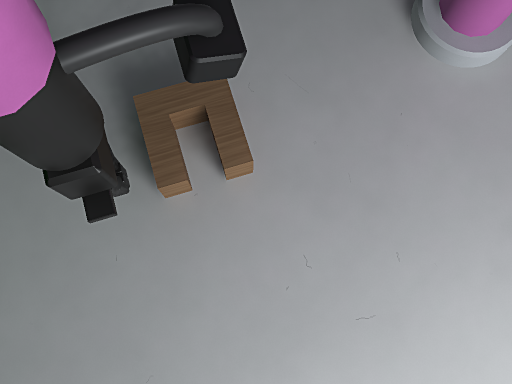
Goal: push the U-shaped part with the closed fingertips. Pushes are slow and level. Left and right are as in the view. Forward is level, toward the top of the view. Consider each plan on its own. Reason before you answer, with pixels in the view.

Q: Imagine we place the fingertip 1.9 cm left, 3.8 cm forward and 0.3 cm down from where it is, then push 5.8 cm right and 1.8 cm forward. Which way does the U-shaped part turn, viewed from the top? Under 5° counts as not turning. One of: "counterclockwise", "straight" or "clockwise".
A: Center of mass: (193, 130)
Path: (98, 135) to (172, 114)
Looking along the push, its line passes 1.8 cm left of the center of mass.
Pushing on the left turns it clockwise.
Answer: clockwise

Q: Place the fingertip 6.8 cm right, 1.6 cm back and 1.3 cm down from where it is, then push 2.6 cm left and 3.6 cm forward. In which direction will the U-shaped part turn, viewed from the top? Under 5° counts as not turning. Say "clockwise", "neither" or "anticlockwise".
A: Center of mass: (193, 130)
Path: (208, 205) to (176, 161)
Looking along the push, its line passes 2.4 cm left of the center of mass.
Pushing on the left turns it clockwise.
Answer: clockwise

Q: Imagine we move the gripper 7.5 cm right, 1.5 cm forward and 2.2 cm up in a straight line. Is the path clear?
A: Path of the gripper's tip: (117, 181) to (214, 154)
Height above the table: 1.8 cm to 4.0 cm
After 2.2 cm, a finger hits the U-shaped part at (154, 176).
Answer: No

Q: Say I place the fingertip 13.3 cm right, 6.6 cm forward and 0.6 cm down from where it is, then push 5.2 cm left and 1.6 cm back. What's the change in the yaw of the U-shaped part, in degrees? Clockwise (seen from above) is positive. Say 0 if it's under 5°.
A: Center of mass: (193, 130)
Path: (289, 105) to (225, 123)
The line of the push goes through the center of mass.
That leaves almost no lever to turn it.
Answer: 0

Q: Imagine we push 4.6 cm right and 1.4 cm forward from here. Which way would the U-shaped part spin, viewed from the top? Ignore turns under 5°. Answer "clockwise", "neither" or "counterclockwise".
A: Center of mass: (193, 130)
Path: (117, 181) to (179, 163)
Looking along the push, its line passes 2.3 cm right of the center of mass.
Pushing on the right turns it counterclockwise.
Answer: counterclockwise

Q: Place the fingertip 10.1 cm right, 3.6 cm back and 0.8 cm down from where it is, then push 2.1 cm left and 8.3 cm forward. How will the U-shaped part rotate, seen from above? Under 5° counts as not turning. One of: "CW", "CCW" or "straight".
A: Center of mass: (193, 130)
Path: (250, 230) to (223, 128)
Looking along the push, its line passes 2.4 cm right of the center of mass.
Pushing on the right turns it counterclockwise.
Answer: CCW
